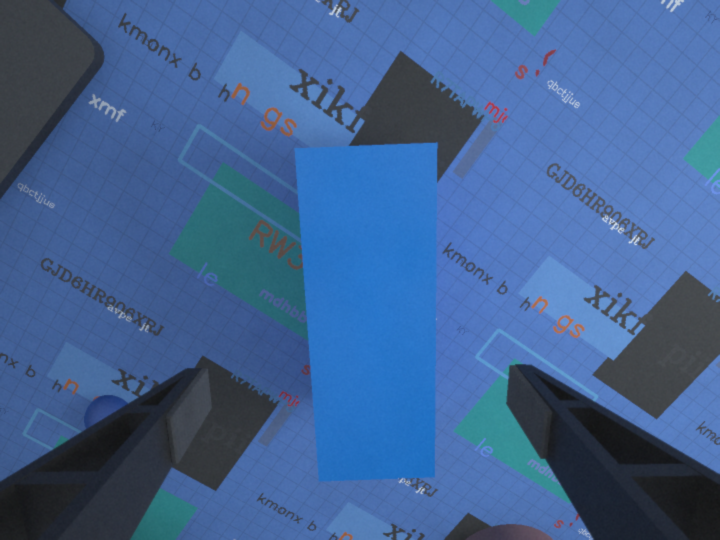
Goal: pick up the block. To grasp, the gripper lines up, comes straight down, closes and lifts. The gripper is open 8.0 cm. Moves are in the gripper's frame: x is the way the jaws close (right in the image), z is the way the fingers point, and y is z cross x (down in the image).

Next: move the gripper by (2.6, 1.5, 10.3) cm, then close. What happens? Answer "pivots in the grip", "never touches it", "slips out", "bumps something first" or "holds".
bumps something first

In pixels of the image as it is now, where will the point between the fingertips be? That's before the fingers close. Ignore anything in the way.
(407, 309)

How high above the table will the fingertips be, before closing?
4.5 cm
